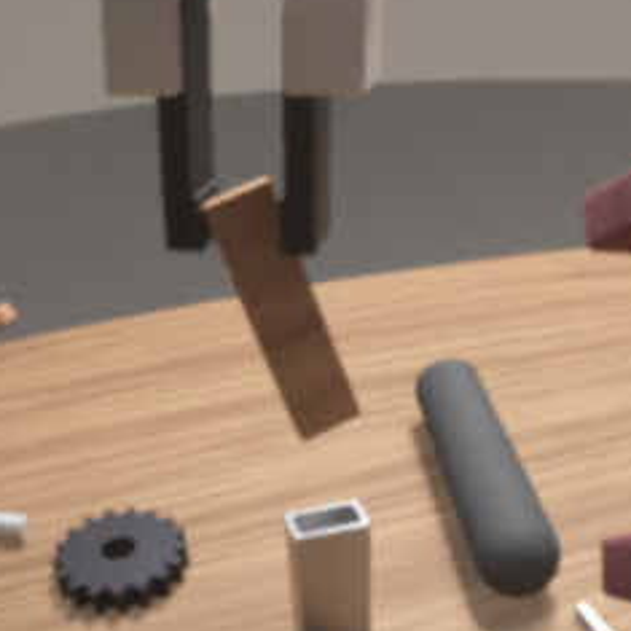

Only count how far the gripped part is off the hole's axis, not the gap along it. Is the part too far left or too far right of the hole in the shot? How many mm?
Right, 1.6 mm
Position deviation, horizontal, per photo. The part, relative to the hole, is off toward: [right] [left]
Right
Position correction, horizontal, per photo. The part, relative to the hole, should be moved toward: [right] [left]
Left
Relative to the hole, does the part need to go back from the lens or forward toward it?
Forward toward the lens, 5.8 mm.
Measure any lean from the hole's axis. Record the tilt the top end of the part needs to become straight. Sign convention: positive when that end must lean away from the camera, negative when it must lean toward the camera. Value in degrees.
-7°
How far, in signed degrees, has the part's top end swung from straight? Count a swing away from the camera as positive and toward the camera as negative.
+7°
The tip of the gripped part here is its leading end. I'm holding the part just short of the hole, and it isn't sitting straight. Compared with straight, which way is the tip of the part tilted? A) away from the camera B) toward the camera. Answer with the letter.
B
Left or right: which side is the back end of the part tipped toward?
Left
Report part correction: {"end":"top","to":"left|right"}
{"end":"top","to":"right"}
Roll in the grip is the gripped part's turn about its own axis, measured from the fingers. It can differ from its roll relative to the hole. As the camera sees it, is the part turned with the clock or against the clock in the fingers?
against
